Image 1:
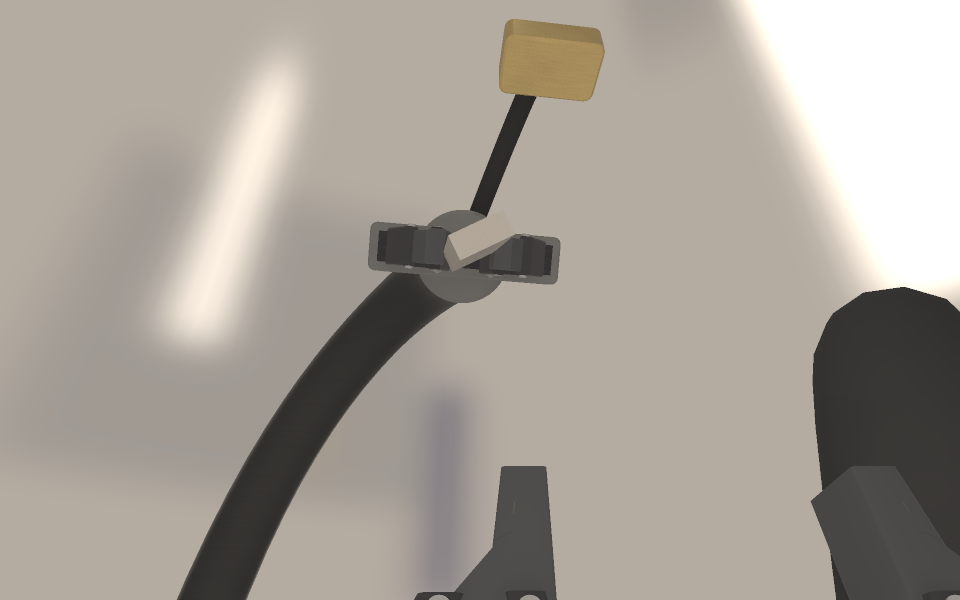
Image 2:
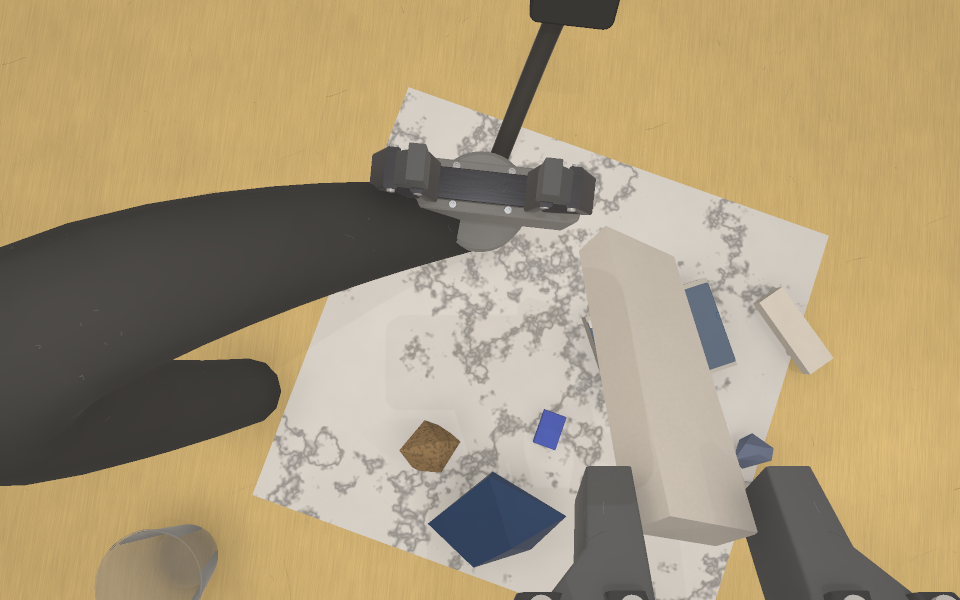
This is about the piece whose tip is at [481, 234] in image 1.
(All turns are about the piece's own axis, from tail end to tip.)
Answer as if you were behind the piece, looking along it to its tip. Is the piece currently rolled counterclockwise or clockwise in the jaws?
Clockwise
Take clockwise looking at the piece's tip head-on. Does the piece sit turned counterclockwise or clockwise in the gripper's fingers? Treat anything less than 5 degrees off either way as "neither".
Counterclockwise
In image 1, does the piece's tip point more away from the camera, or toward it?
Toward
